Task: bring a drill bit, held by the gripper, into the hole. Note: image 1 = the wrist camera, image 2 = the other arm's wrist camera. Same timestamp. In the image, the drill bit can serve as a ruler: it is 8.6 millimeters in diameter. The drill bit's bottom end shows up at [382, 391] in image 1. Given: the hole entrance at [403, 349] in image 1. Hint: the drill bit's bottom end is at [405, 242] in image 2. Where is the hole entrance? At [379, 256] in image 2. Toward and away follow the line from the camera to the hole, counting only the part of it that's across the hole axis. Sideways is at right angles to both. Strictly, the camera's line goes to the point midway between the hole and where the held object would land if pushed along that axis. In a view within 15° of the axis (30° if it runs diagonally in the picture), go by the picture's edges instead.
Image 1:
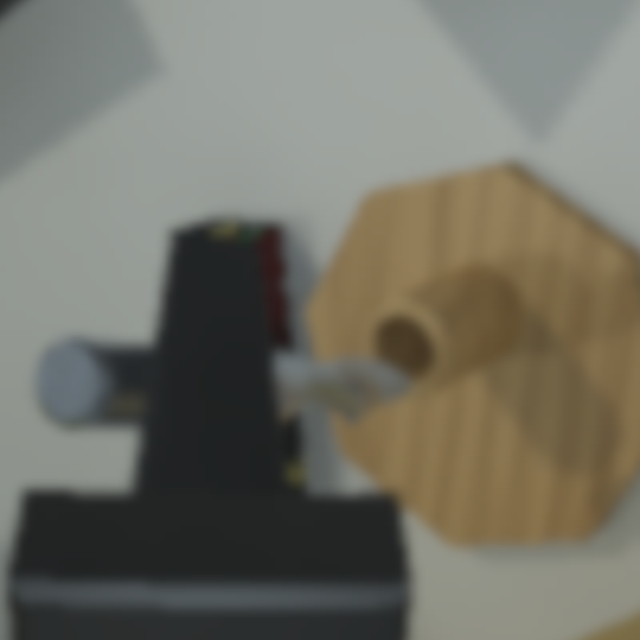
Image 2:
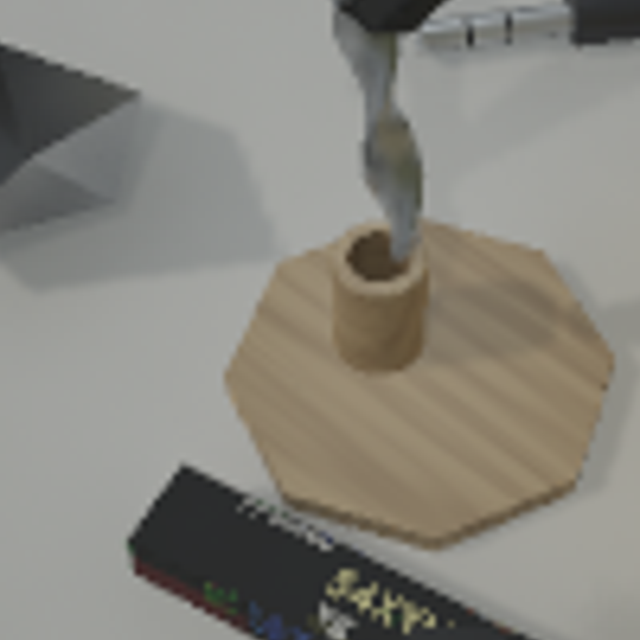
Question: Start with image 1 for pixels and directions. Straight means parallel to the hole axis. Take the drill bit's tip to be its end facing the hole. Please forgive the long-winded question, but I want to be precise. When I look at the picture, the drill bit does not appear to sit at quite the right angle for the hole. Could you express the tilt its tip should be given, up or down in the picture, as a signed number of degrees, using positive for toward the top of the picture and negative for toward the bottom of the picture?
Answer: +11°
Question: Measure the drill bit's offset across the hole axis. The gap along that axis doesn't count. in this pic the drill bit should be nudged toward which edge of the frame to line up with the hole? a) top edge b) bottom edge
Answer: a
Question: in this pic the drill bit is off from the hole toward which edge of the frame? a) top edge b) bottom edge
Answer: b
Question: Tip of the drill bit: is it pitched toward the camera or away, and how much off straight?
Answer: Away, 18°
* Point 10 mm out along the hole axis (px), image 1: [360, 369]
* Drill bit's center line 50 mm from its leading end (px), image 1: [188, 387]
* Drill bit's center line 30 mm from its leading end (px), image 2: [370, 55]
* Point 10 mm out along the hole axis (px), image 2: [379, 212]
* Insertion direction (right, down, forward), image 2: [-0.04, 0.49, 0.87]
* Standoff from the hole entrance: 5.7 mm
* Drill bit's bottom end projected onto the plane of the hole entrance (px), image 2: [405, 267]
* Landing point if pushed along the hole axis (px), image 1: [406, 379]
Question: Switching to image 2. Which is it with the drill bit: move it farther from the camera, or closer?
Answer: Move it farther from the camera, 2.0 mm.
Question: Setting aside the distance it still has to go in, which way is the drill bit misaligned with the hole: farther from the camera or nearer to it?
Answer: Nearer
